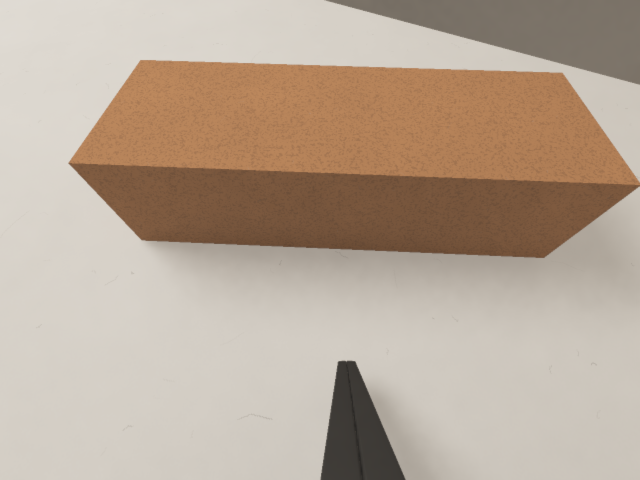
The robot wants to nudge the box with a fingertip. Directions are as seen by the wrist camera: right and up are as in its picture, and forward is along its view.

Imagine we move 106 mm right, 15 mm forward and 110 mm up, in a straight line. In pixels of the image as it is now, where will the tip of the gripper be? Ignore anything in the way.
[605, 79]

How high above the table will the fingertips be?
57 mm

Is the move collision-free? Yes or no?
No
